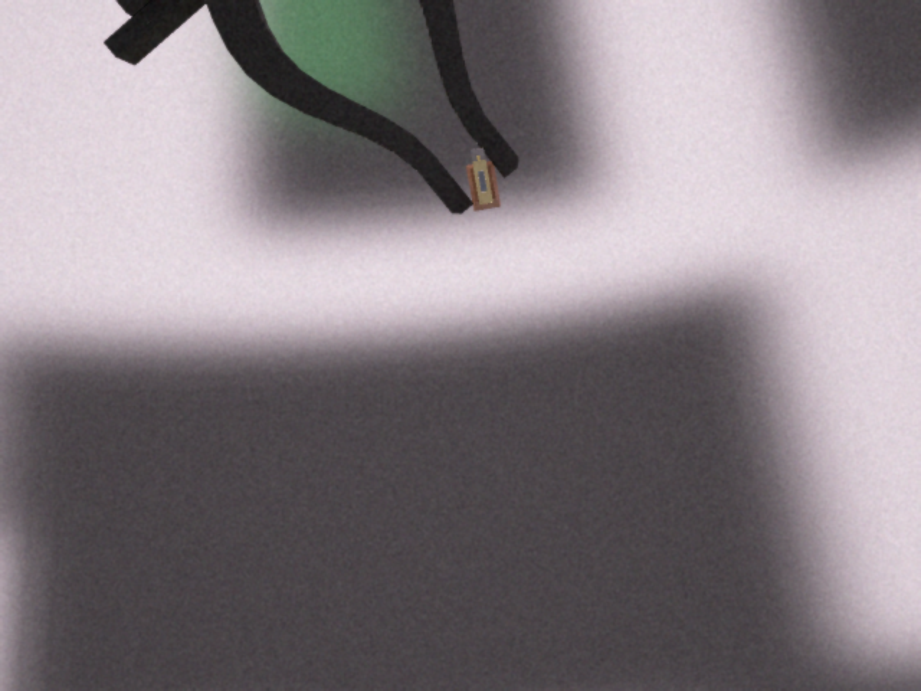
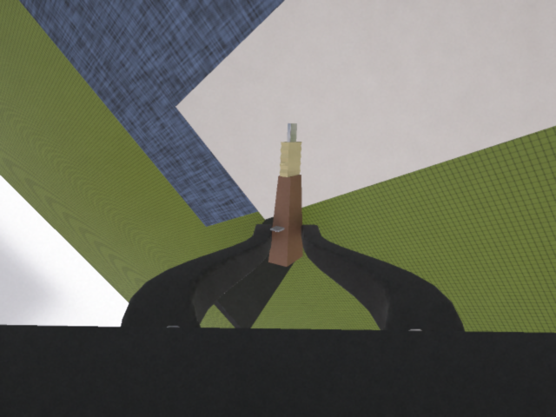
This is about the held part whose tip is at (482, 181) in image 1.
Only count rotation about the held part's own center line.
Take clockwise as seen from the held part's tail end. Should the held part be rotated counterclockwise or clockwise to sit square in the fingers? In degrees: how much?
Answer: clockwise, 29°
